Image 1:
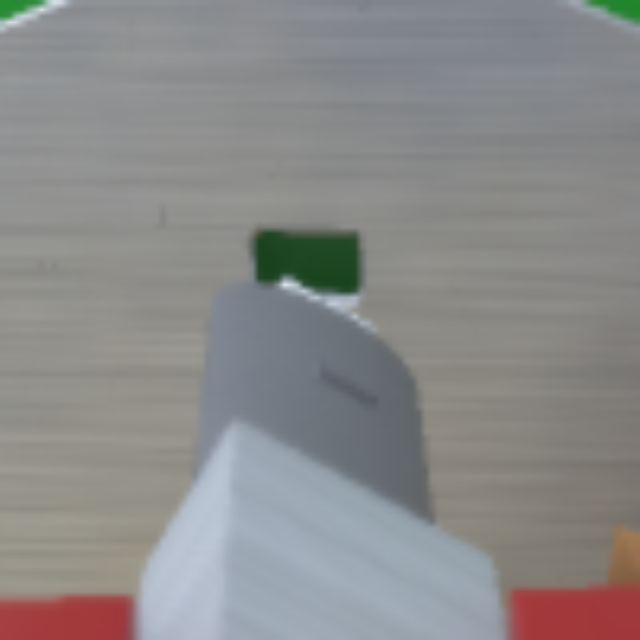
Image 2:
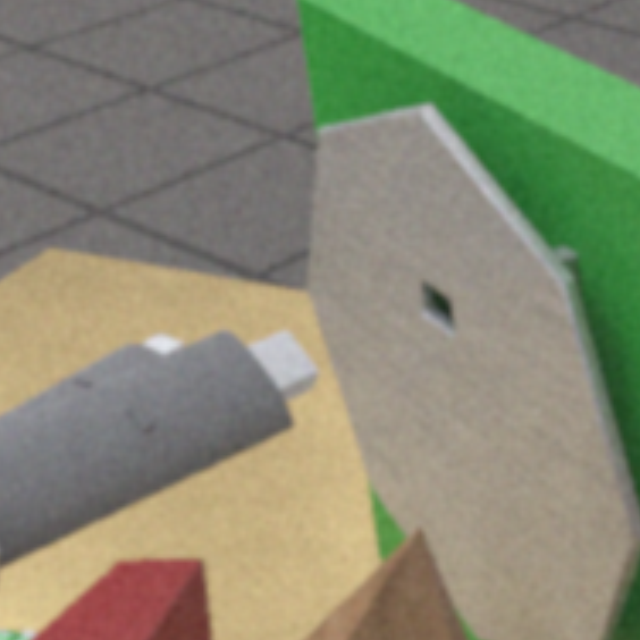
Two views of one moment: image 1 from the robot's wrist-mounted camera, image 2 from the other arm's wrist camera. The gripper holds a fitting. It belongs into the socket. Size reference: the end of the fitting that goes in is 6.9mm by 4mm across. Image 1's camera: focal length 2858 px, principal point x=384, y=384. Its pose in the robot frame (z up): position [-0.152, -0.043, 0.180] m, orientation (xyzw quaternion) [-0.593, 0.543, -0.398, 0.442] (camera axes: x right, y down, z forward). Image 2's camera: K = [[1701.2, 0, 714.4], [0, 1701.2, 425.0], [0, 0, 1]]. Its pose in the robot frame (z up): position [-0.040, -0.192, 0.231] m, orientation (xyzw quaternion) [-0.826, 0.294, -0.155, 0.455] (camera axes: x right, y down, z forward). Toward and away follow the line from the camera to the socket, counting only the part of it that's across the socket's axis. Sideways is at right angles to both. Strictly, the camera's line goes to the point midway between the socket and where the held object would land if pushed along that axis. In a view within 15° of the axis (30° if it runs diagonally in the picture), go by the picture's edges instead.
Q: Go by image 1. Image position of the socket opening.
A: x=306, y=266
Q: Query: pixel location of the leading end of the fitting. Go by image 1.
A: x=315, y=325
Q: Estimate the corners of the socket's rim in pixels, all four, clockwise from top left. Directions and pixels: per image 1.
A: x=253, y=232, x=359, y=234, x=360, y=299, x=254, y=297
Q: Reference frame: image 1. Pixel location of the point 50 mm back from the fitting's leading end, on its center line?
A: x=318, y=614
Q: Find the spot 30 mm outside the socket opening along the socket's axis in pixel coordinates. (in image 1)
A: x=250, y=384
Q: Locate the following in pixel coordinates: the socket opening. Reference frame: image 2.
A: x=436, y=307
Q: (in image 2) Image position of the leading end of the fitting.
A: x=300, y=359
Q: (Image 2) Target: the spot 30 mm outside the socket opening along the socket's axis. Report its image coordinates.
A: x=219, y=384
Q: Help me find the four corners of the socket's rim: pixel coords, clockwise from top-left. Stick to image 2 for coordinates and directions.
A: x=418, y=279, x=450, y=301, x=454, y=335, x=422, y=312
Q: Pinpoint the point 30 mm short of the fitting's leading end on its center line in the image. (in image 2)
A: x=72, y=463
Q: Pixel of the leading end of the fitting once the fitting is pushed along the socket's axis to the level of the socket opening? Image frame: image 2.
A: x=447, y=306
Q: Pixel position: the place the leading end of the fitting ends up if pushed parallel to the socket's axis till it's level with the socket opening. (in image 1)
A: x=347, y=249
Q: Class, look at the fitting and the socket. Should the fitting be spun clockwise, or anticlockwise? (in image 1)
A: anticlockwise
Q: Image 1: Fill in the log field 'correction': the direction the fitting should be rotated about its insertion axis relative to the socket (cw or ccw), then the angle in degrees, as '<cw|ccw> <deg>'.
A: ccw 31.1
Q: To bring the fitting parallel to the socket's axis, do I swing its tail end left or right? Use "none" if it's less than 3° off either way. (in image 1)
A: Left
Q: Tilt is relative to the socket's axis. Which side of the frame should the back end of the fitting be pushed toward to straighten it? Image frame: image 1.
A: Left
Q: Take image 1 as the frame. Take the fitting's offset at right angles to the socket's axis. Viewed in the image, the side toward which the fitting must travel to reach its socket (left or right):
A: Left
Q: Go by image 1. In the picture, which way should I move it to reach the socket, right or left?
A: left
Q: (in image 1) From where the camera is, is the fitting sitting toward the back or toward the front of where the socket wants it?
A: front
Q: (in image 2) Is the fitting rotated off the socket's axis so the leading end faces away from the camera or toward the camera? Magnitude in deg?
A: Away, 5.3°
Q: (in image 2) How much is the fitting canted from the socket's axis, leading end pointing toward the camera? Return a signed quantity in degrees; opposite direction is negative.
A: -5.3
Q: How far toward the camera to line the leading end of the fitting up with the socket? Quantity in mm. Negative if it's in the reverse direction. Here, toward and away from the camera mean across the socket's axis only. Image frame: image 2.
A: -3.3
